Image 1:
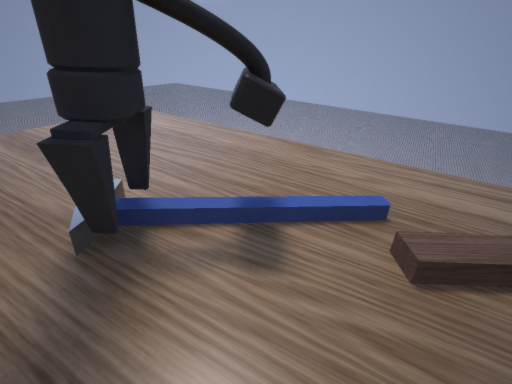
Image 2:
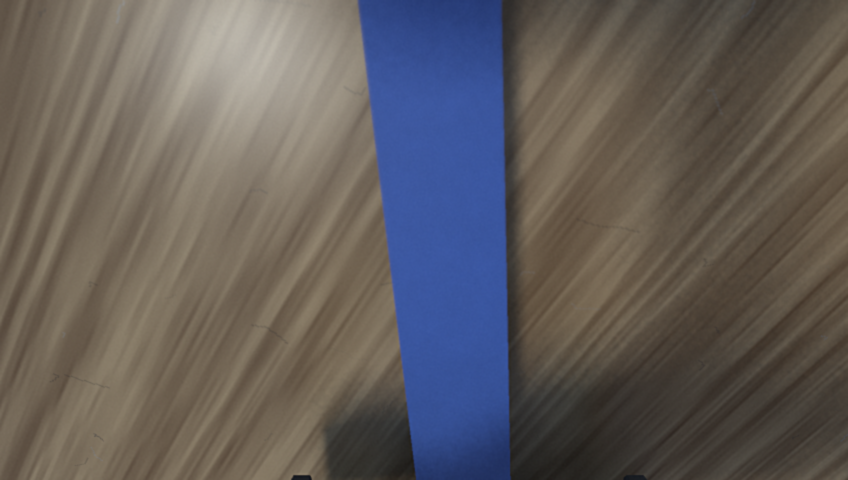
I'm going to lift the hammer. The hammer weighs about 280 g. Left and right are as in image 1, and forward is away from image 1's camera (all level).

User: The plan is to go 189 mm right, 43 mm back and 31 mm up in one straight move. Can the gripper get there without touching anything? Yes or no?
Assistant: Yes
